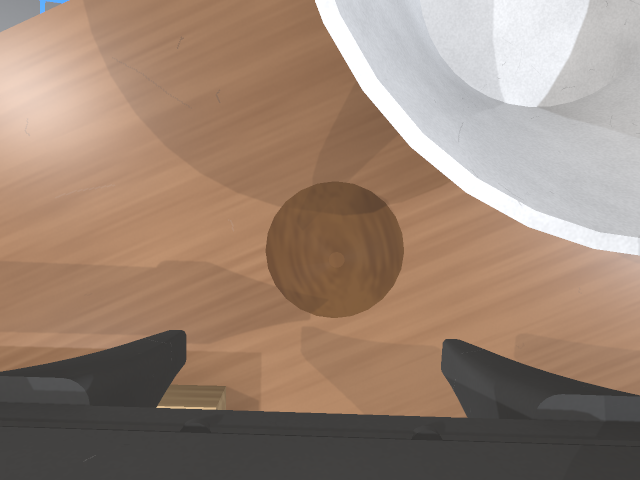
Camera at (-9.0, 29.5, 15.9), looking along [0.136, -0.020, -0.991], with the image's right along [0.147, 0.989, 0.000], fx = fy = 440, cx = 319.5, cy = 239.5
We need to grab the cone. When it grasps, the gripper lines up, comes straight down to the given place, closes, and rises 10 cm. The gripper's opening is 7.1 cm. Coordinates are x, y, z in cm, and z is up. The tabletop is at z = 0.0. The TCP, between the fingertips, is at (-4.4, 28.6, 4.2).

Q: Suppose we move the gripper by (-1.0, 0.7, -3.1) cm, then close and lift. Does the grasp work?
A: No.
